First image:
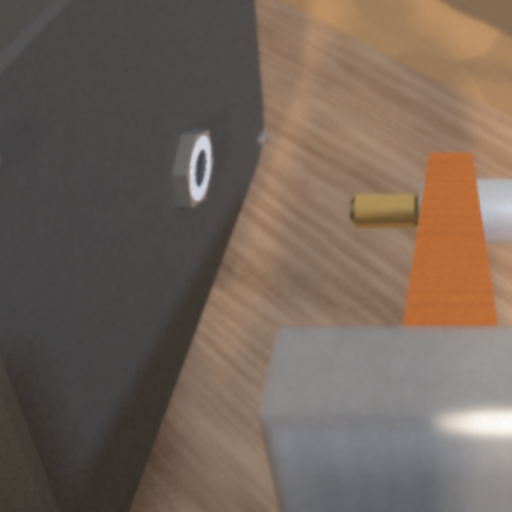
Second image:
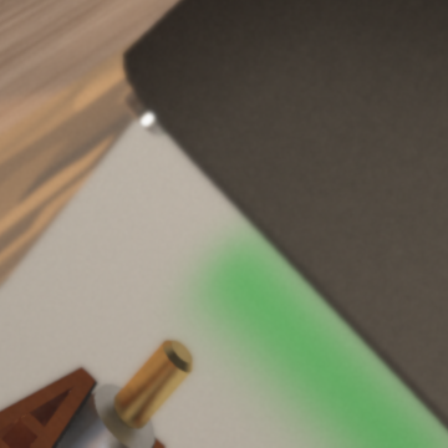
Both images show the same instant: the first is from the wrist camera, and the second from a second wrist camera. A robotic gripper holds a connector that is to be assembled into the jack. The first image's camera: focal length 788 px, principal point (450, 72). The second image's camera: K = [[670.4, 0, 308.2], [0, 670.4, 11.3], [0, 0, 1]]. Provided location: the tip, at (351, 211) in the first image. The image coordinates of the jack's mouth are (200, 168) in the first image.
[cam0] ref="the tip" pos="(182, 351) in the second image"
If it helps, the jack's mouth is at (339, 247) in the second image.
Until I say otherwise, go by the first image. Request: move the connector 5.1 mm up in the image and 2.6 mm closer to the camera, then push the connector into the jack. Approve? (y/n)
No. Swing the connector's back end 3.9° down in the image, pivoting on its tip. Then make that move, and slide it straight in.
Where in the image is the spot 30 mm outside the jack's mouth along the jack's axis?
(389, 180)
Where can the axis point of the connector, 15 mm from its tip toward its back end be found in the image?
(444, 211)
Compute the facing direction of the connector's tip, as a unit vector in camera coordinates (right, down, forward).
[-1.00, 0.00, 0.00]
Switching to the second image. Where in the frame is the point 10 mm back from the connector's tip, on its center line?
(130, 409)
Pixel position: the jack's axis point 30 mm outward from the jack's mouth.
(180, 410)
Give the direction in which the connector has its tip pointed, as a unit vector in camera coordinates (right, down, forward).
[0.67, -0.74, 0.07]
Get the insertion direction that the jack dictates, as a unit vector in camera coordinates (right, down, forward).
[0.71, -0.69, 0.10]
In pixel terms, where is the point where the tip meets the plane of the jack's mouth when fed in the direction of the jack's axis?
(311, 220)
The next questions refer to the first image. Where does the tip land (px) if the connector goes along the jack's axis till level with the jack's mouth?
(201, 200)
